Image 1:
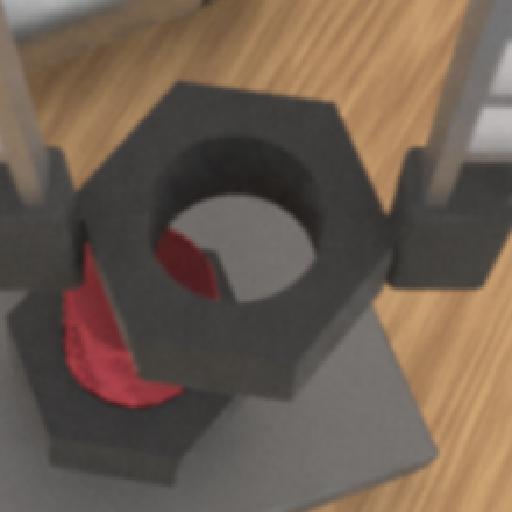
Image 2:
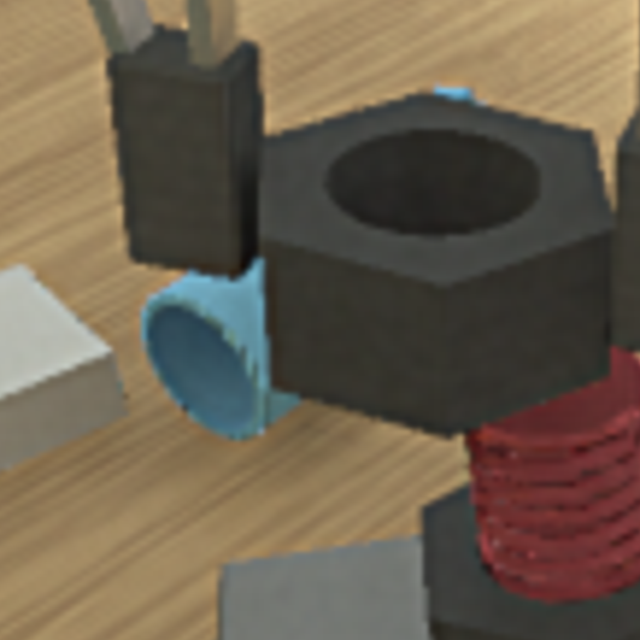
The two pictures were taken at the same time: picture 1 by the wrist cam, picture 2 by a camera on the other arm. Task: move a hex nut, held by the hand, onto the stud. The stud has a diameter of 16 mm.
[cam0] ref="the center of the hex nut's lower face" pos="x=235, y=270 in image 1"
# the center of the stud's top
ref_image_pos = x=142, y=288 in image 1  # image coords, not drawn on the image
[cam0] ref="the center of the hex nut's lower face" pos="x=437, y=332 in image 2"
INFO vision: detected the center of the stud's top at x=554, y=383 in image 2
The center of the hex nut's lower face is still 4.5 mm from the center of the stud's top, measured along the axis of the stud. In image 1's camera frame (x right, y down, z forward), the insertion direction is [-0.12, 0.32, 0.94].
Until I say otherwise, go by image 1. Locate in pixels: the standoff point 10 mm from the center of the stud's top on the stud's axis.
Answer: x=148, y=249
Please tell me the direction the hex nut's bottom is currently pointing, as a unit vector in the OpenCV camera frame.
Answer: [0.00, 0.29, 0.96]
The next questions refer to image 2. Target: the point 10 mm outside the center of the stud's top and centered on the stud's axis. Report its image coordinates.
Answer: x=540, y=276
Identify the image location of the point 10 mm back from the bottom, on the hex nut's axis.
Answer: x=435, y=222
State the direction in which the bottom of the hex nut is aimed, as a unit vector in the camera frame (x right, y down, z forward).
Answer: [-0.08, 0.80, 0.59]
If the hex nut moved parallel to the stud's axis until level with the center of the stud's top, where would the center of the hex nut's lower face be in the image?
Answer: x=445, y=379
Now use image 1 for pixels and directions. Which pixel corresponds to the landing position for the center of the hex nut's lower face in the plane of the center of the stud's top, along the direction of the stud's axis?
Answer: x=229, y=287
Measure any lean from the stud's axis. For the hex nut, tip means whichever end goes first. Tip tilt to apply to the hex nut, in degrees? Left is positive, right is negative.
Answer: +6°
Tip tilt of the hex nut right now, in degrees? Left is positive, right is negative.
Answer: -6°
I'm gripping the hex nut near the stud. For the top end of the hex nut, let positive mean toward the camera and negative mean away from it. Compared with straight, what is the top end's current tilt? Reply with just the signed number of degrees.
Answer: 3
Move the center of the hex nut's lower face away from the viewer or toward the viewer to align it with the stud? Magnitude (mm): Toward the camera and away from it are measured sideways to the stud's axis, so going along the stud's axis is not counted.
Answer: Toward, 2.3 mm
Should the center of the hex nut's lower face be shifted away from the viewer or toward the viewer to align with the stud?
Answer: Toward
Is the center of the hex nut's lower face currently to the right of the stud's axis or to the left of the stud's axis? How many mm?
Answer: Right, 8.6 mm
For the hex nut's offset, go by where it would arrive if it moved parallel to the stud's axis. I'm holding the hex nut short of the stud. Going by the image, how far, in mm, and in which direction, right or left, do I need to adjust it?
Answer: 8.6 mm, left
